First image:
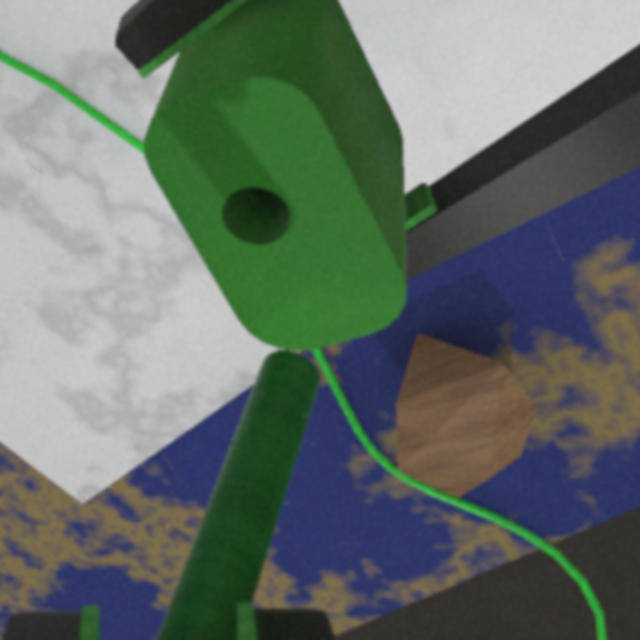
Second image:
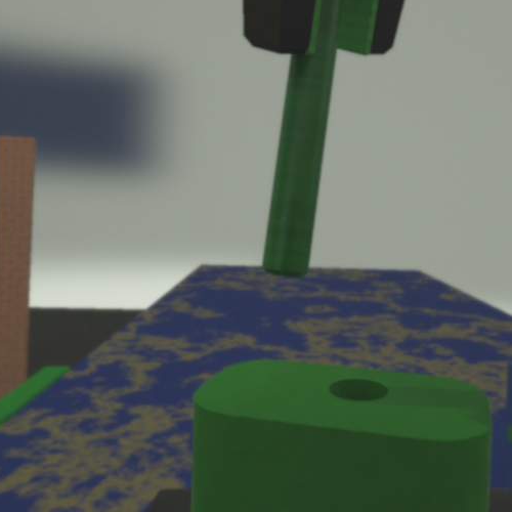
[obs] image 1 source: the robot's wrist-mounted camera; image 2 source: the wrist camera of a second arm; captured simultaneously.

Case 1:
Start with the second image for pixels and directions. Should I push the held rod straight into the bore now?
No. Swing the held rod's back end 5° left and 7° closer to the camera, pivoting on its tip. Move the held rod 8.0 mm right and 1.1 mm closer to the camera. Then slide it straight in.
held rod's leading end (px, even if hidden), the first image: x=292, y=369
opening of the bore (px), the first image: x=256, y=216
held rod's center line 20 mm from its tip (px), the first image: x=220, y=577
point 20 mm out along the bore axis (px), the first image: x=224, y=375
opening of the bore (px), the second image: x=358, y=389
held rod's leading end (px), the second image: x=284, y=275
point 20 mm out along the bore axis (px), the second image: x=365, y=193
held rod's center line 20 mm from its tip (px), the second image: x=309, y=87
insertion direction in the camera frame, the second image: [-0.03, 1.00, 0.03]
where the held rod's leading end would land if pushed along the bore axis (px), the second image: x=281, y=383
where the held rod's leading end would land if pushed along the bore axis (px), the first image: x=302, y=282
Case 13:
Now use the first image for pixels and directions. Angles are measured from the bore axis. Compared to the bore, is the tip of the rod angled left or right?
Right.
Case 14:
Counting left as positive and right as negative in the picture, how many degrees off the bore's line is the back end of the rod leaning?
9°
